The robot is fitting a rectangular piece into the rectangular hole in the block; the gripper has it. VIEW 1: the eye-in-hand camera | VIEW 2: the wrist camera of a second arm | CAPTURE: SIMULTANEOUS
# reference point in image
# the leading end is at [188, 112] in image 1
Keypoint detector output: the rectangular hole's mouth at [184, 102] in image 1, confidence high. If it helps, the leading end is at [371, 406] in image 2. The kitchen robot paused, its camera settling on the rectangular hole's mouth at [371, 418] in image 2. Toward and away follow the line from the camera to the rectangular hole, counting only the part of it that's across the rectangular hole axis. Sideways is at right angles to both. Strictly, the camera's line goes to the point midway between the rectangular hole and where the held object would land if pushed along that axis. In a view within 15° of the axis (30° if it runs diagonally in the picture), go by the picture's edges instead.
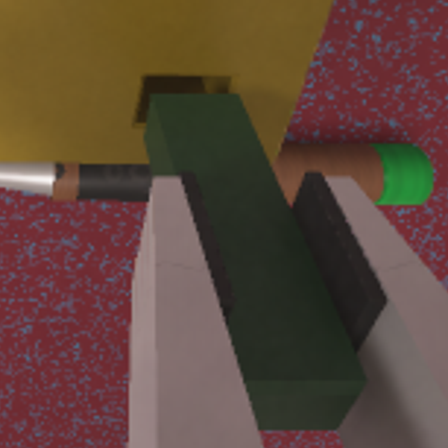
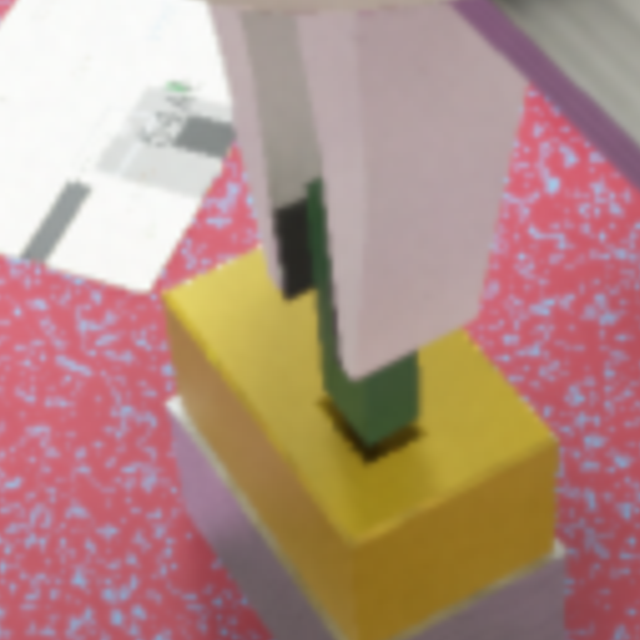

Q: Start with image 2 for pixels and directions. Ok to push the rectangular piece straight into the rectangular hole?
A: Yes. It's lined up and straight, so guide it straight in.
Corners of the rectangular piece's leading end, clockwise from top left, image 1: [155, 94], [229, 94], [219, 130], [148, 130]
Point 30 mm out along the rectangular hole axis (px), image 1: [252, 300]
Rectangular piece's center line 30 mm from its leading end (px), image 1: [260, 319]
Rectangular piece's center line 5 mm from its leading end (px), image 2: [370, 381]
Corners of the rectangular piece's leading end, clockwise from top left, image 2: [331, 393], [372, 372], [412, 420], [370, 442]
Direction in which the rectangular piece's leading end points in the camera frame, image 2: [0.07, 0.64, 0.77]
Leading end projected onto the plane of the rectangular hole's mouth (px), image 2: [372, 417]
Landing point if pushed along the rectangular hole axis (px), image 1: [184, 101]
